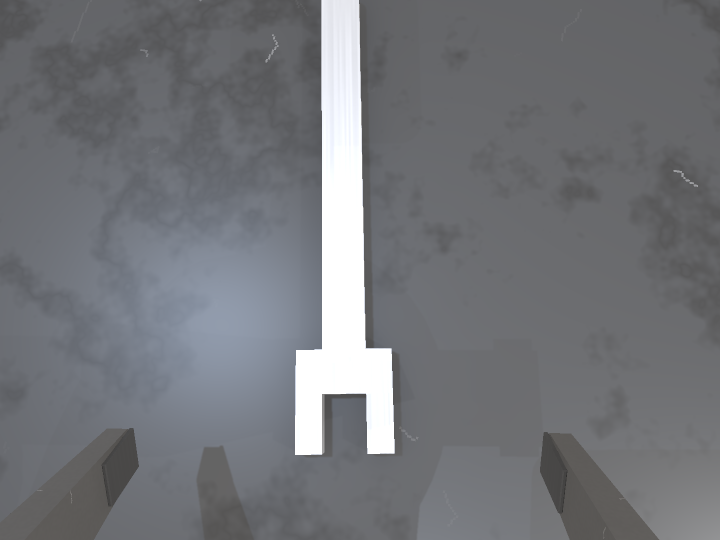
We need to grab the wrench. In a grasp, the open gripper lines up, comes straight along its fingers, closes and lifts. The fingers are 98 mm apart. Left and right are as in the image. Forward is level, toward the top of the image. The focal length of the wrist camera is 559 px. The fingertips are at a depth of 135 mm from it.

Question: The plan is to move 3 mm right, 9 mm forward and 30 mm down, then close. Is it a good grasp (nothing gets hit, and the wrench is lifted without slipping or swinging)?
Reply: Yes.

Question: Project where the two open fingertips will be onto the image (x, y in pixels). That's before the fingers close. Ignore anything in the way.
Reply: [192, 407] and [520, 410]

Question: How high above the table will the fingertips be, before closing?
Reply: 7 mm
